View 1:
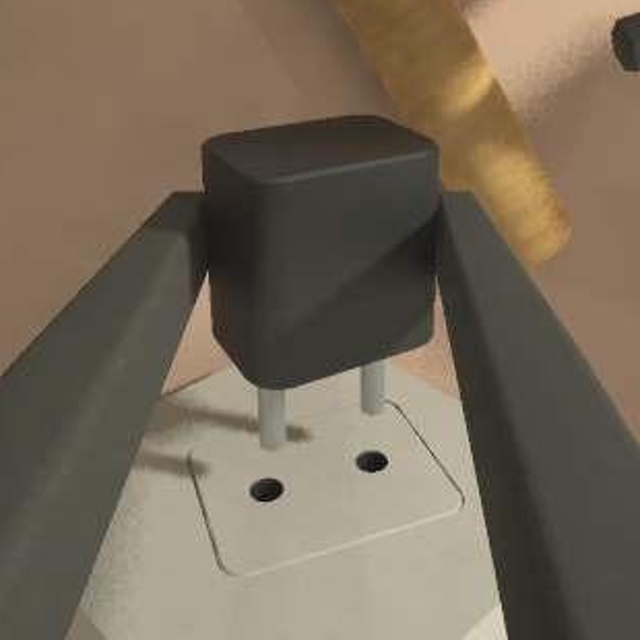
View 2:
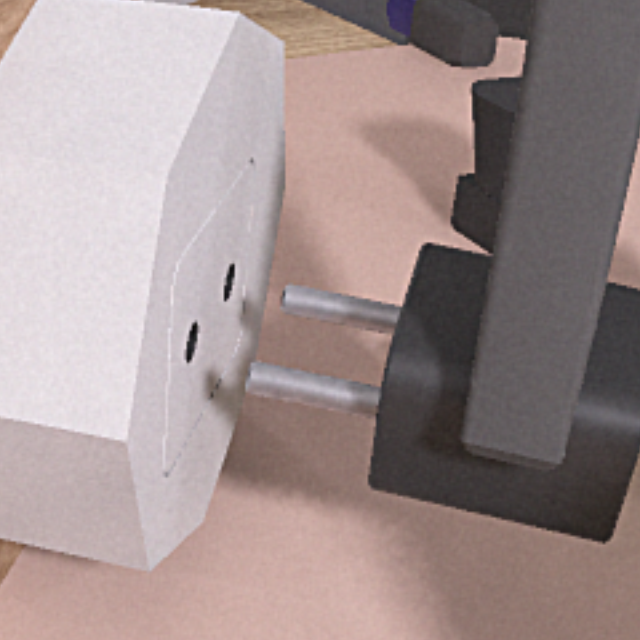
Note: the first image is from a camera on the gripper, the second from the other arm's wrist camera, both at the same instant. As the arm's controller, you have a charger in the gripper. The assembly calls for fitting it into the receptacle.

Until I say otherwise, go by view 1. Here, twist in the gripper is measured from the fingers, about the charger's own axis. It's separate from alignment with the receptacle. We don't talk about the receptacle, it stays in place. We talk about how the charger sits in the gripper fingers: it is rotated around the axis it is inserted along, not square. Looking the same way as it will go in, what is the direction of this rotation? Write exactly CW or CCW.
CCW
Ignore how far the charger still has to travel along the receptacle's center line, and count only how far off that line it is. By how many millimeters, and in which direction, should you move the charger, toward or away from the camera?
1.8 mm toward the camera
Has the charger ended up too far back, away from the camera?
Yes
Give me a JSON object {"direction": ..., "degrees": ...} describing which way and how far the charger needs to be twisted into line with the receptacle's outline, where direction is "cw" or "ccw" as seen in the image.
{"direction": "cw", "degrees": 8}
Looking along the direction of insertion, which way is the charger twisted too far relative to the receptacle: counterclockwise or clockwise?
counterclockwise
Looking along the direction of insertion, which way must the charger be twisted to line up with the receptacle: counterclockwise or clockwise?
clockwise
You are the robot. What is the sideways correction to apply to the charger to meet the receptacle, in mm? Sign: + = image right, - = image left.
-0.8 mm
